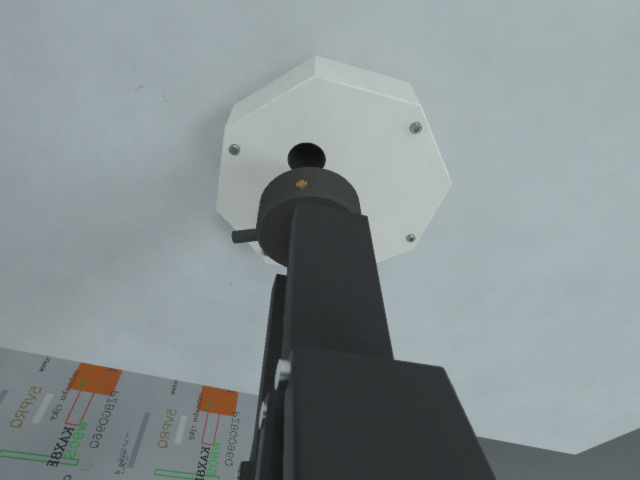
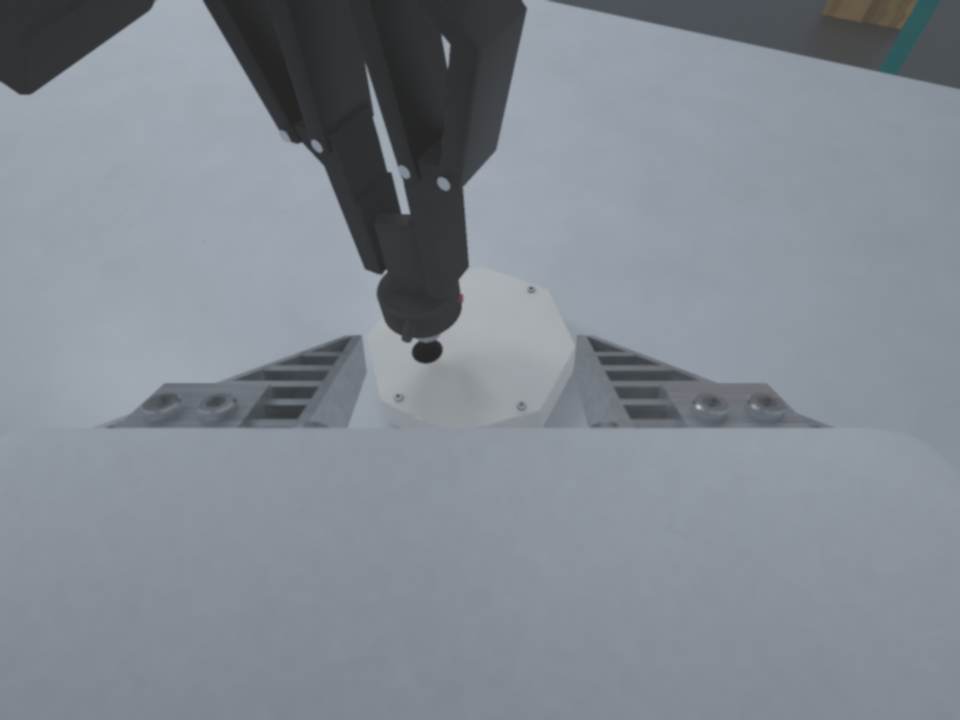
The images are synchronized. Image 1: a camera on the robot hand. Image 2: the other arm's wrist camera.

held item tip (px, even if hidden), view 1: (309,184)
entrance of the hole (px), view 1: (306,159)
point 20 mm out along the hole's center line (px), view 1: (305,185)
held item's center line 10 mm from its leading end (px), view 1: (309,198)
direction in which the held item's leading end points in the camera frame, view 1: [-0.03, -0.67, 0.74]
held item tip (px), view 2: (427,331)
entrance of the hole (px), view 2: (427,350)
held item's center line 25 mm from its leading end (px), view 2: (420,297)
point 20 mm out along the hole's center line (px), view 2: (421,327)
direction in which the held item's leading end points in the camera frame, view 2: [0.05, 0.58, 0.81]
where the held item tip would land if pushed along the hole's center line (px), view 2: (432,349)
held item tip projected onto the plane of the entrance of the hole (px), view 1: (309,164)

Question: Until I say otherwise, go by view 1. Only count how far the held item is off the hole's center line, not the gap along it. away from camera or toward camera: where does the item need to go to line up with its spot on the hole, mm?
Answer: toward camera, 2.4 mm

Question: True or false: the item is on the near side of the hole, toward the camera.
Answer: False

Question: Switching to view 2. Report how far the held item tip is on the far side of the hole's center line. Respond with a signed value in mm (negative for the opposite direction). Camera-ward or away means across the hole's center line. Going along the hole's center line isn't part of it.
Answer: 0.1

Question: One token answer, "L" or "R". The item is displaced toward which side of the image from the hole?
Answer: R

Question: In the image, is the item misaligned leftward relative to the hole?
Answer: No
